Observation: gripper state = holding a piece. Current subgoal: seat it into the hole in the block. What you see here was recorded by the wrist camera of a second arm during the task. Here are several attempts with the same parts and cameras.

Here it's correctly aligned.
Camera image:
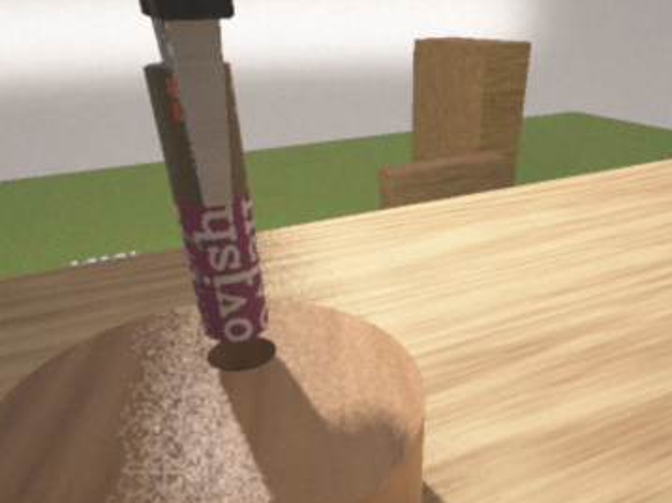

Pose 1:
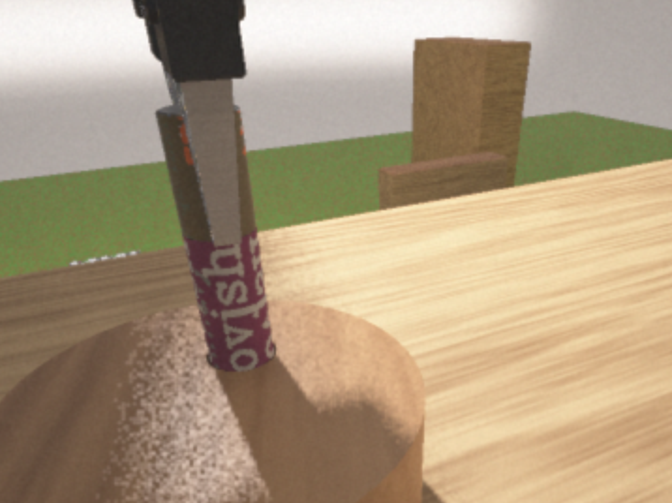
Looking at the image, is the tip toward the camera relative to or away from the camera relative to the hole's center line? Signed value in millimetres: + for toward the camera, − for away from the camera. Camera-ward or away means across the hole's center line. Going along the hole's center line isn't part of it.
2

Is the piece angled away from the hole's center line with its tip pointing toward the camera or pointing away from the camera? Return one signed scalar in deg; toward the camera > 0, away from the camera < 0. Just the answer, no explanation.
0

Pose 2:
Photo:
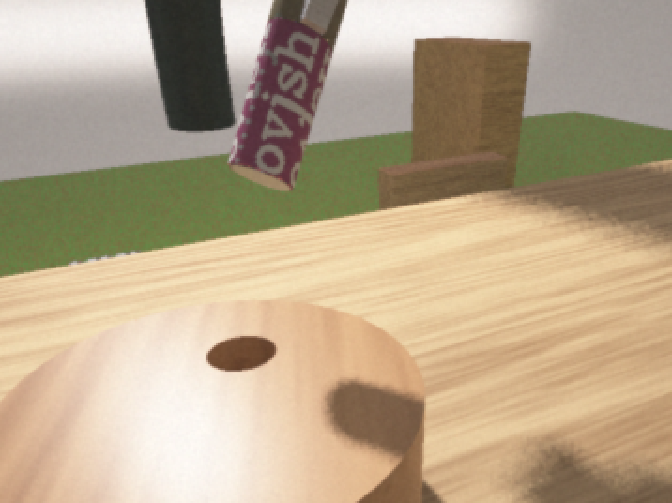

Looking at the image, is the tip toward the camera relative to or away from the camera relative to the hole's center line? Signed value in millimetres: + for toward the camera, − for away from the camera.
-13

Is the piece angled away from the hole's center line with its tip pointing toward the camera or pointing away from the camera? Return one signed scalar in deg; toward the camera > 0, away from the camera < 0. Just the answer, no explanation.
24

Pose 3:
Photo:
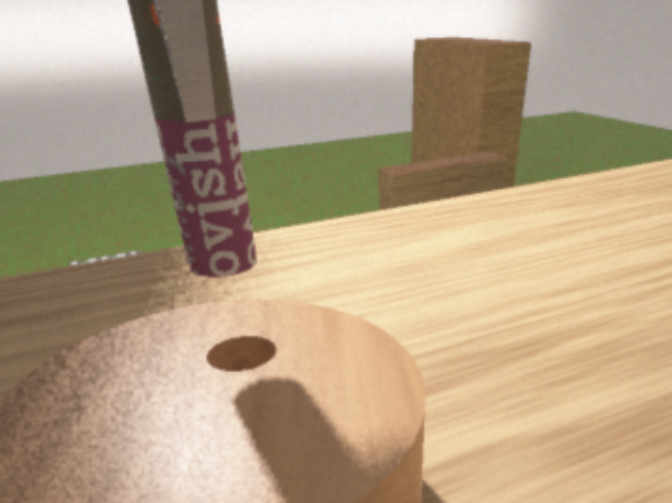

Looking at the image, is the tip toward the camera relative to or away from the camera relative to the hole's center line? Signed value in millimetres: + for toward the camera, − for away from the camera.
-4

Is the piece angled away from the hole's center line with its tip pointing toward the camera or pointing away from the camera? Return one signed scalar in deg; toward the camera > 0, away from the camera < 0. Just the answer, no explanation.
0

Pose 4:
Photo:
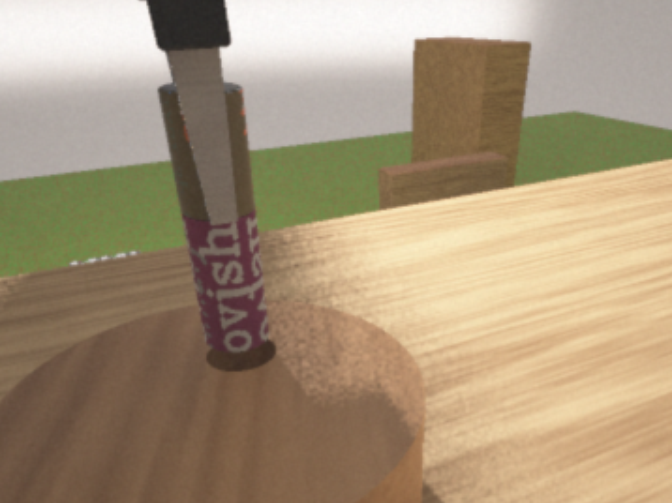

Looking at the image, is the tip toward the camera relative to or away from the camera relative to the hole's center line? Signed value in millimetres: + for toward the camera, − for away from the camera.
-2

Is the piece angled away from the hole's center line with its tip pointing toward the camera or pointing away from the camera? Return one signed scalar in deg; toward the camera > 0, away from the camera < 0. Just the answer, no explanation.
-1

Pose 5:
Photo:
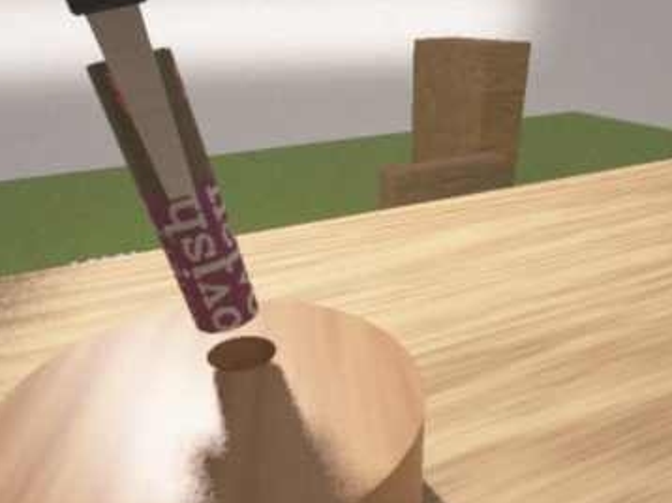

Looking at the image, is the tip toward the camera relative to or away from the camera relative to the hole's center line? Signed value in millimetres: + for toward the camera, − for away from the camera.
-1

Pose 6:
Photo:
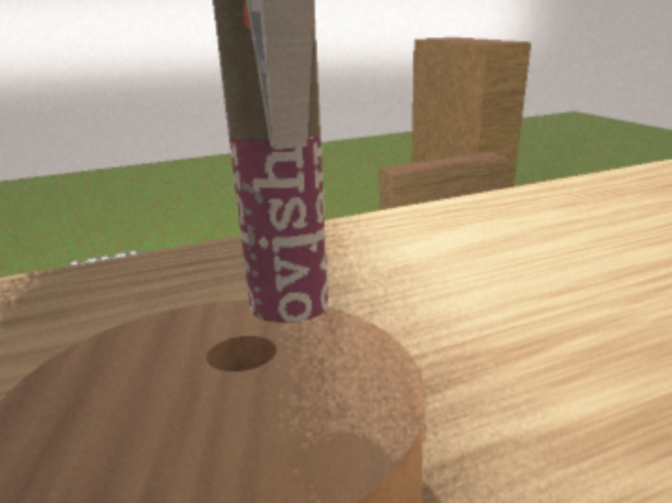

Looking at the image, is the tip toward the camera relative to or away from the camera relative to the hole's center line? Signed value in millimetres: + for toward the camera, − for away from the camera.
19

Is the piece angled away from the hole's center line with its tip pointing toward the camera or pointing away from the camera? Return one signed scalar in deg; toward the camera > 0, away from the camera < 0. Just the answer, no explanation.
4

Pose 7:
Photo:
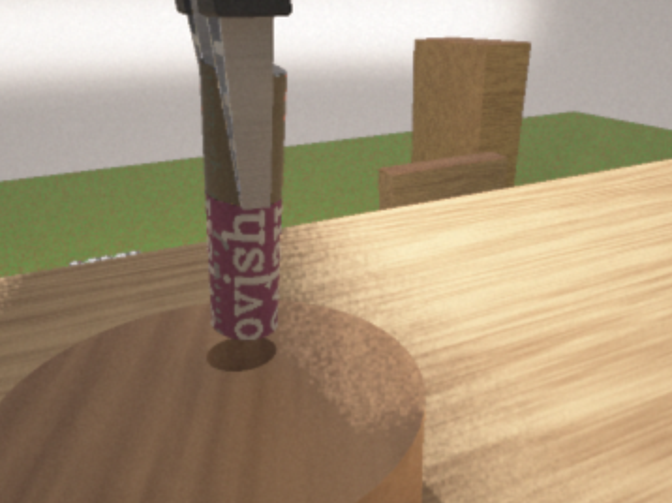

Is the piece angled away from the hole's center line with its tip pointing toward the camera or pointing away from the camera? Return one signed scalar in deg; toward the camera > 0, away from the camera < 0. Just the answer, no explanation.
-5
